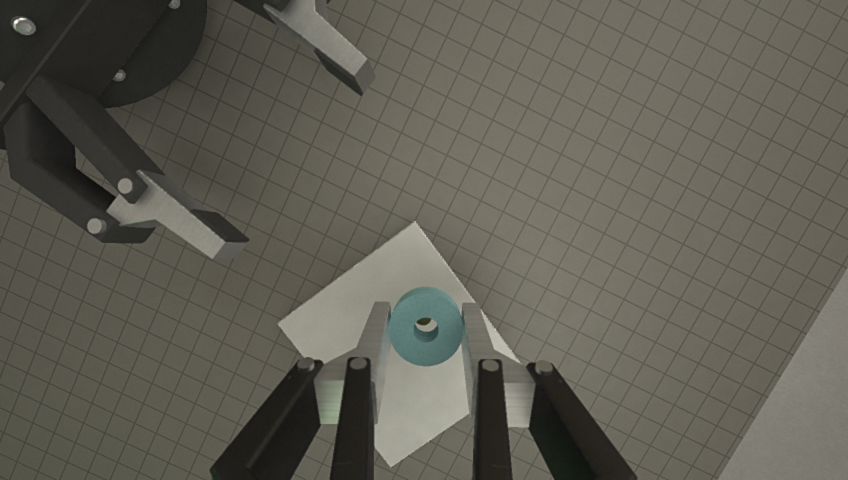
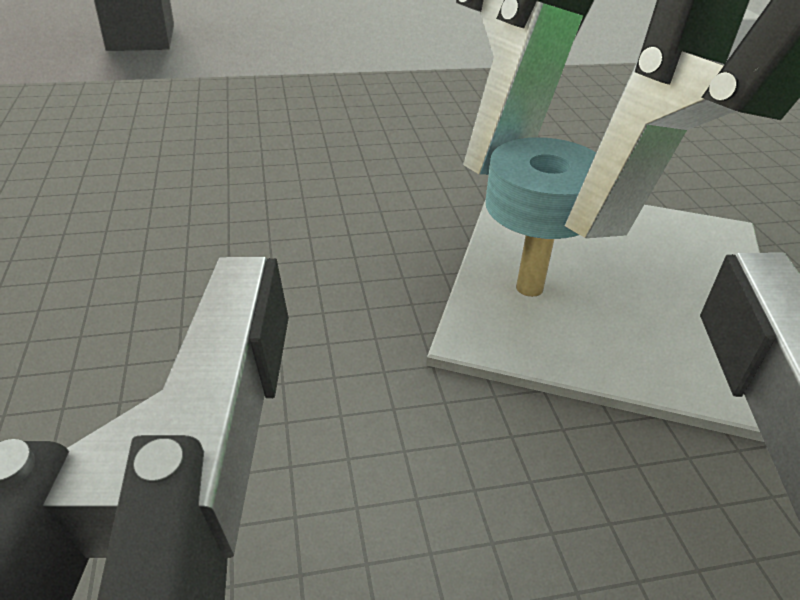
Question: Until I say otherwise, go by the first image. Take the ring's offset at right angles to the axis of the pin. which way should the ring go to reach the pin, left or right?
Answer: left
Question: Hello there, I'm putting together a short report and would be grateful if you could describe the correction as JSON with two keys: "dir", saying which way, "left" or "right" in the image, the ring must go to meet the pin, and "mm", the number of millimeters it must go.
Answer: {"dir": "left", "mm": 1.4}
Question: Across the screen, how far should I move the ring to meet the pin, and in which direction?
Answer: 1.4 mm to the left
